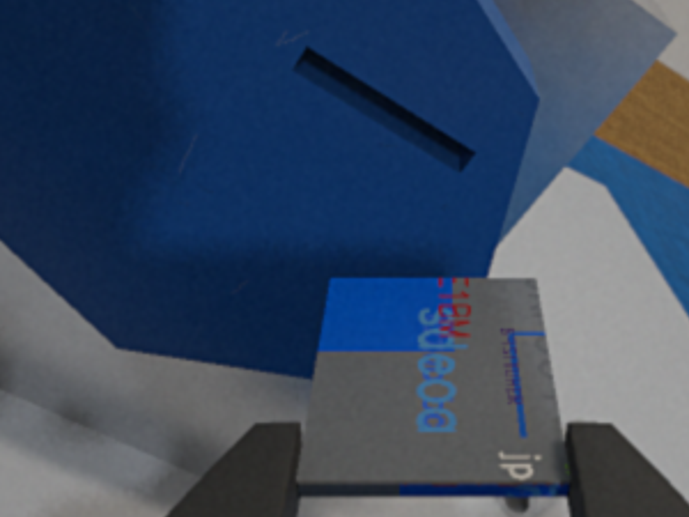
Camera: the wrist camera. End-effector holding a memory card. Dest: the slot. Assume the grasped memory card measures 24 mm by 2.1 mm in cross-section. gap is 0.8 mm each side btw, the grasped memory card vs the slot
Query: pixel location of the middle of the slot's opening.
[386, 112]
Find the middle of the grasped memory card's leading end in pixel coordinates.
[433, 284]
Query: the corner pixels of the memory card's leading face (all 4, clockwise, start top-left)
[330, 276], [536, 276], [535, 291], [331, 291]
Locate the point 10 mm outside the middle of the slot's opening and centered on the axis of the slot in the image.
[382, 146]
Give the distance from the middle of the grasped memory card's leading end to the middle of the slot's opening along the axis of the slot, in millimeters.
20.0 mm
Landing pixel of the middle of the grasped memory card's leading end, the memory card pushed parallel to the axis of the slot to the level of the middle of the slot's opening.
[433, 201]
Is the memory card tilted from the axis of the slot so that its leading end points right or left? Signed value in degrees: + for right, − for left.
0
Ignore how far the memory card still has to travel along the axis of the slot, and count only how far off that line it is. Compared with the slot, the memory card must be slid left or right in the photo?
Left
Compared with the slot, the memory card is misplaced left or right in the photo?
Right
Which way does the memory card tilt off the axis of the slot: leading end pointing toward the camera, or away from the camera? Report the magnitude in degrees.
0°
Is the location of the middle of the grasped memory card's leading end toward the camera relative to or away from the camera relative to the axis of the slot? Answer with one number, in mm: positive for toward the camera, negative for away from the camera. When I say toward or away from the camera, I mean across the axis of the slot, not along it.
-12.6
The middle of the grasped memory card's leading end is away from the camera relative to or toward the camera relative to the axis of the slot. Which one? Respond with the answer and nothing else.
Away
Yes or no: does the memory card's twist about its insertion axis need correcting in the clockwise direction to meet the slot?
Yes
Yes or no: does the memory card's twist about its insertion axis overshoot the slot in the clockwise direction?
No
